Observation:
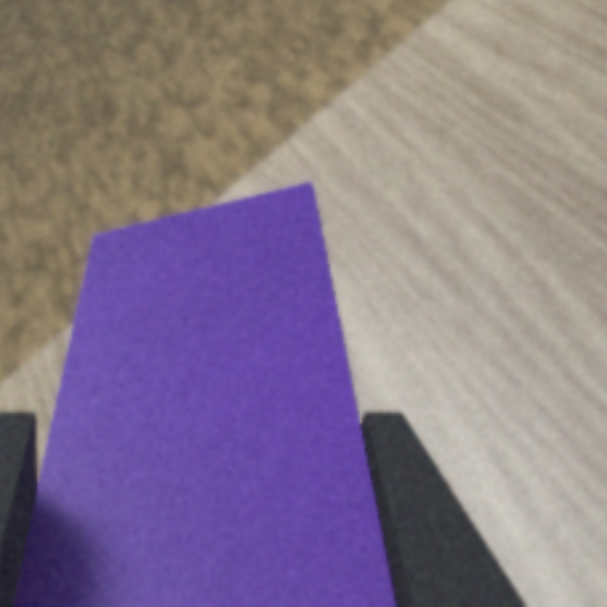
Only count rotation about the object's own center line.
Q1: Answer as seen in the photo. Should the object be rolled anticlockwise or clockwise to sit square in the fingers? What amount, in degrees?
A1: Clockwise, 13.8°
